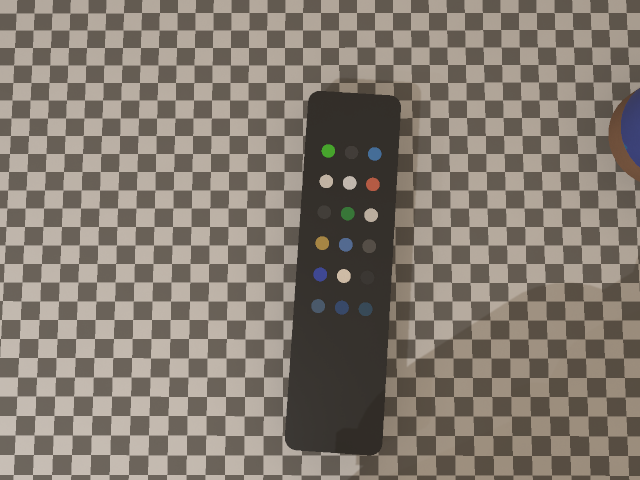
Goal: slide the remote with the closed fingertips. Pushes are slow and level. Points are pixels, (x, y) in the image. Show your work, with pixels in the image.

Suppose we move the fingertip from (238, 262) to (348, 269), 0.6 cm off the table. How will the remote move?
Center of mass: (343, 269)
The line of the push goes through the center of mass.
That leaves almost no lever to turn it.
Answer: It slides along with almost no turn.
